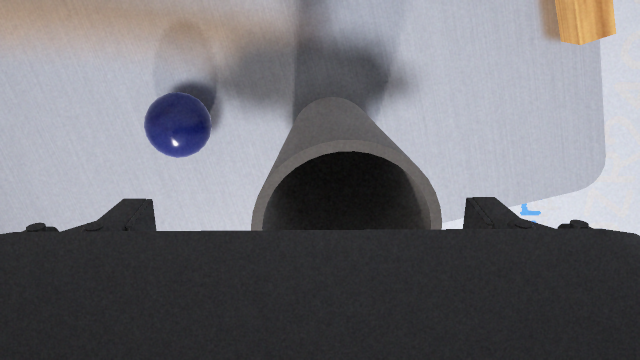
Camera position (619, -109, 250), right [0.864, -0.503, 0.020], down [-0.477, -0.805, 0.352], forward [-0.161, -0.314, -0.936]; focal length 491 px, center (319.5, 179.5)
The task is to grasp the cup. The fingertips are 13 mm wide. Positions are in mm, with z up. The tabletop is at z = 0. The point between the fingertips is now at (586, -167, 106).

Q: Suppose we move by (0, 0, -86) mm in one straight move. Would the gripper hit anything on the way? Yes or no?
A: Yes

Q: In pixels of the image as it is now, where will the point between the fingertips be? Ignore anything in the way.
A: (310, 141)

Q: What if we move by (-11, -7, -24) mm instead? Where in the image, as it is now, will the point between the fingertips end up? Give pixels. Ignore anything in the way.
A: (294, 216)

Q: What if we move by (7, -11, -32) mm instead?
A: (339, 195)

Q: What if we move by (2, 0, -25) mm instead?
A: (315, 185)

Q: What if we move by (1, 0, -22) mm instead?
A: (311, 189)
